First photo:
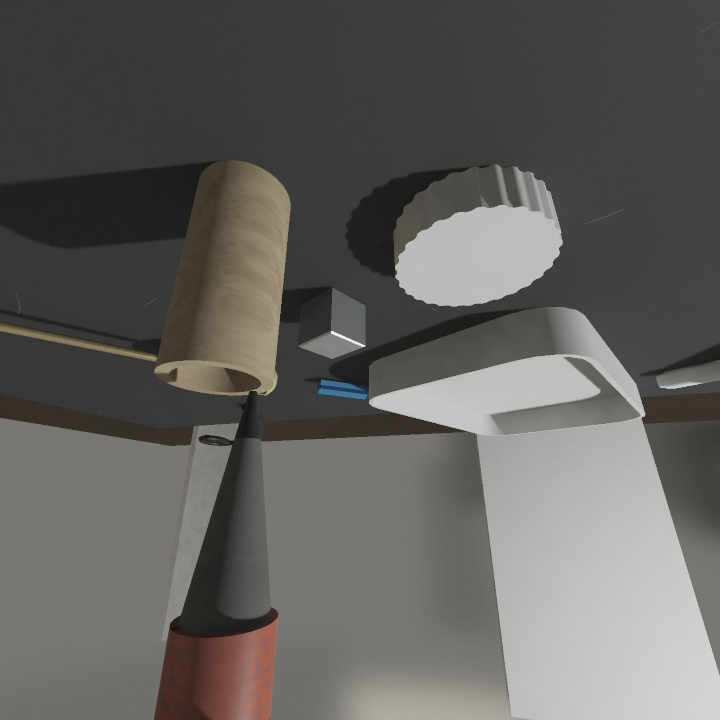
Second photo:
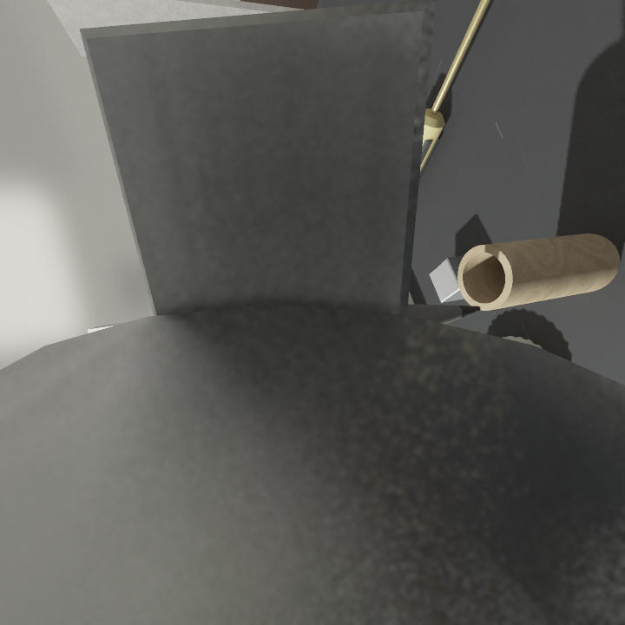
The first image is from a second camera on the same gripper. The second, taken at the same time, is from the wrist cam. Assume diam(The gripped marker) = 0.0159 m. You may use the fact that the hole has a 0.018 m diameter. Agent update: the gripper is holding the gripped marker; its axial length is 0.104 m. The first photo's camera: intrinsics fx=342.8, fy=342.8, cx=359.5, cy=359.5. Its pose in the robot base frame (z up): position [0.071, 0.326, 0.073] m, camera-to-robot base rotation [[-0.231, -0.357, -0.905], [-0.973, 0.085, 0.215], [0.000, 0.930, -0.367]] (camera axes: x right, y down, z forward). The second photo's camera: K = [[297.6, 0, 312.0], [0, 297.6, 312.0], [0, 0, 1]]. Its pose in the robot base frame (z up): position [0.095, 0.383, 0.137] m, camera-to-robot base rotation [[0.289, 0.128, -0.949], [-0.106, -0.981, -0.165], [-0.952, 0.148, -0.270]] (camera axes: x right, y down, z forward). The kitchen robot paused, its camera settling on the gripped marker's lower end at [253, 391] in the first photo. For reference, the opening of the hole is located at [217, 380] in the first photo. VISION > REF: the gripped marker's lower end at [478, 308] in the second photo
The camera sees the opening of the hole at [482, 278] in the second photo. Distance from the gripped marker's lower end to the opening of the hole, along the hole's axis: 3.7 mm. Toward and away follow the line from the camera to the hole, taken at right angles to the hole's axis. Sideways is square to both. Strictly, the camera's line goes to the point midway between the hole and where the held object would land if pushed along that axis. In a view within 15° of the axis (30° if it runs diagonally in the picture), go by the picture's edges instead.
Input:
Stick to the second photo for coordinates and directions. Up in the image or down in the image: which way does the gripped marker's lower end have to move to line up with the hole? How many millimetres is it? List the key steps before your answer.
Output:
Leading end at [478, 308], hole at [482, 278]
Gap along the axis ≈ 3.7 mm
Pushed straight in, it lands at [487, 306]
Its miss has a component of 29.0 px down in the image
Scale that way ≈ 2.84 px/mm
Offset = 29.0 / 2.84 = 10.2 mm
Answer: 10.2 mm up
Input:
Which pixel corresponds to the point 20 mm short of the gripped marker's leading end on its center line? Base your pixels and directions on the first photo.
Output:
[240, 502]
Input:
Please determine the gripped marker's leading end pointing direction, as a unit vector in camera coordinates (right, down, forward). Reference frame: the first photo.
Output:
[0.00, -0.93, 0.36]
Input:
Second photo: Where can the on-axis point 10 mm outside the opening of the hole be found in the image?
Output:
[459, 281]
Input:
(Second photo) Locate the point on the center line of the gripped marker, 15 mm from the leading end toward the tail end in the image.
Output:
[442, 314]
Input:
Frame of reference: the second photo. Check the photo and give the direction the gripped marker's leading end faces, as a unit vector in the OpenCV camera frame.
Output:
[0.95, -0.14, 0.27]
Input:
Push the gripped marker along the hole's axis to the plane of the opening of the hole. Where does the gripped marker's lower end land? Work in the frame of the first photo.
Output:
[255, 373]
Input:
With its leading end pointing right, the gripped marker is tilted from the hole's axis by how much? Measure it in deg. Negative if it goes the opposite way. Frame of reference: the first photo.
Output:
0
